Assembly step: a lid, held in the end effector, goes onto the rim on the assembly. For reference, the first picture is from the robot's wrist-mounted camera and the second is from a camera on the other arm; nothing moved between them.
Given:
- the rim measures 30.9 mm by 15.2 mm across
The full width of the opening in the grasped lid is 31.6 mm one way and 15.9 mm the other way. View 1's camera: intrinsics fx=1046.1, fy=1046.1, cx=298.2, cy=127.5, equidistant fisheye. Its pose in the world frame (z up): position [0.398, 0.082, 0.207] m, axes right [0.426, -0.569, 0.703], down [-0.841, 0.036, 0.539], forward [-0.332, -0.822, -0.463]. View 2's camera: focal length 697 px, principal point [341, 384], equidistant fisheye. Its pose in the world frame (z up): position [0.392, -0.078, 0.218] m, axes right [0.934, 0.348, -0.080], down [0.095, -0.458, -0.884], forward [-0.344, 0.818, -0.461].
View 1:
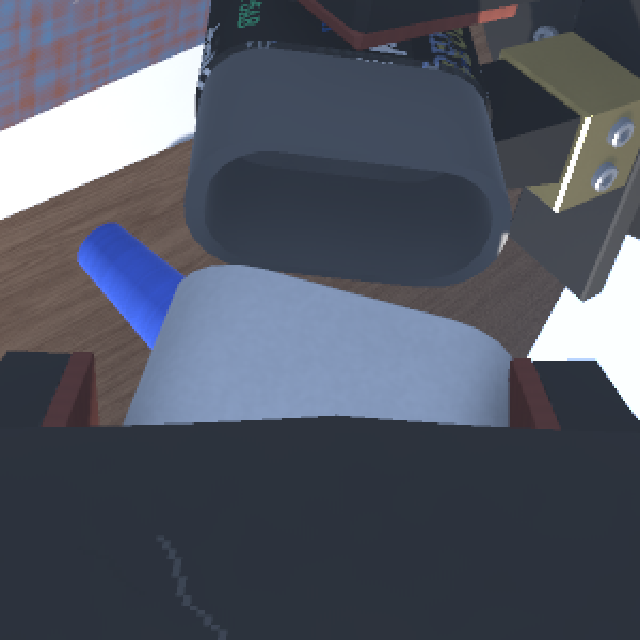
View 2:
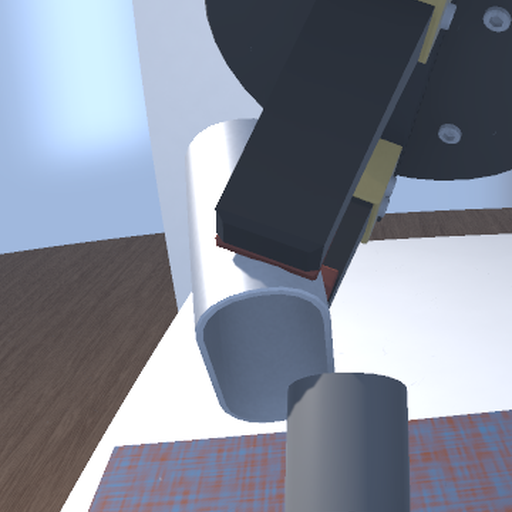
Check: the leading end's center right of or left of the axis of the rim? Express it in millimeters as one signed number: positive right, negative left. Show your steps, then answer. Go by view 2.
Leading end at [271, 365], rim at [346, 411]
Gap along the axis ≈ 6.3 mm
Pushed straight on, it lands at [269, 408]
Its miss has a component of 77.5 px left
Scale that way ≈ 7.26 px/mm
Offset = 77.5 / 7.26 = 10.7 mm
So: -10.7
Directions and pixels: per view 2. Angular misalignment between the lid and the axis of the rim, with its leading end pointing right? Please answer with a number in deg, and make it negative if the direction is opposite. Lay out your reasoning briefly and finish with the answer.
Leading end at [271, 365]
10 mm back along its center line: [262, 309]
If it were straight, that would be at [273, 301]
The difference has a component of 11.5 px left
At about 6.78 px/mm, that's 11.5 / 6.78 = 1.7 mm
Its tail end leans asin(1.7 / 10) = 10° that way, so its leading end points right
So: 10
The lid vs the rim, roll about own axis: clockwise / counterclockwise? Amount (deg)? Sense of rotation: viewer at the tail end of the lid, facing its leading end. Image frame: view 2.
clockwise, 1 deg
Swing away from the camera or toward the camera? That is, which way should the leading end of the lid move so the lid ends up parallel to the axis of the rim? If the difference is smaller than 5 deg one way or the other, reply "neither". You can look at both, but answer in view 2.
away
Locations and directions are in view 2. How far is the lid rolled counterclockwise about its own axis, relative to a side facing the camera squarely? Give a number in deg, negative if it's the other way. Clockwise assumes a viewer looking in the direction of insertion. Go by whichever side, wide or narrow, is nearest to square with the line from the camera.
-2
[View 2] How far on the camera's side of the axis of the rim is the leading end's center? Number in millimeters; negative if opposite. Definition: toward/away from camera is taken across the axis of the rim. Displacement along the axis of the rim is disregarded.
0.6
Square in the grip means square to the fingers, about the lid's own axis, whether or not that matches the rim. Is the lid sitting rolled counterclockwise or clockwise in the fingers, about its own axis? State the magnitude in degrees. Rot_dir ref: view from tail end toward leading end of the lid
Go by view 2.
clockwise, 7 deg
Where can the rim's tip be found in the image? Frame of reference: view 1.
[349, 219]
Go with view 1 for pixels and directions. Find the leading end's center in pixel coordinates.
[343, 347]
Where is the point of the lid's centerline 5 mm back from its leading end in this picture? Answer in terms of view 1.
[331, 389]
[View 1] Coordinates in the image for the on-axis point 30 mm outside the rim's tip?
[360, 479]
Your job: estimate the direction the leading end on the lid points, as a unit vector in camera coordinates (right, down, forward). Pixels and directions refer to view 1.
[0.23, -0.66, 0.71]
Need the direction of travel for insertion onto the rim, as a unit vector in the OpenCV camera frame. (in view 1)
[0.01, -0.56, 0.83]
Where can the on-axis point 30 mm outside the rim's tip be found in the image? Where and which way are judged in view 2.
[346, 226]
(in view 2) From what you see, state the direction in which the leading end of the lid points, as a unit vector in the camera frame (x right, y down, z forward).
[0.18, 0.84, -0.51]
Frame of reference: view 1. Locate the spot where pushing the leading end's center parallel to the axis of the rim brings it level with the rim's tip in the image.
[341, 301]
